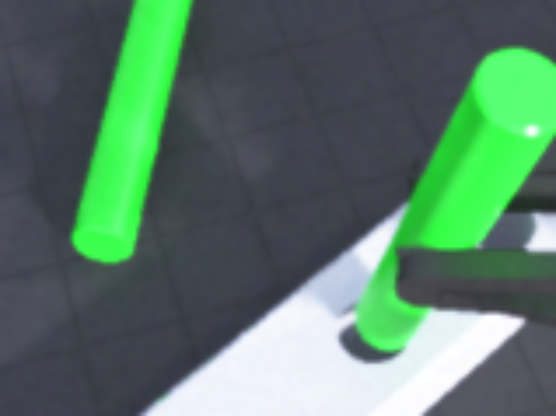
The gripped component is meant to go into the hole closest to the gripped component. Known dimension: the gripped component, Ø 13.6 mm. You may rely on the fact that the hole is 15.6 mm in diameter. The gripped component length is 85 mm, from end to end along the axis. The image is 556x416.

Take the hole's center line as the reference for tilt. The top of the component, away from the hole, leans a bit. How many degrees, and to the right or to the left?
11° to the right
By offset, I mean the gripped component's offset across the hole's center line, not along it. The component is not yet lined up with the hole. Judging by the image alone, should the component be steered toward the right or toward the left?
Toward the left
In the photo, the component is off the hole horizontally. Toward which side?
The right side
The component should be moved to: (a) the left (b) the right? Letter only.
a
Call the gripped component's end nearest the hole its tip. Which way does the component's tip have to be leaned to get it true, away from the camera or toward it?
Toward
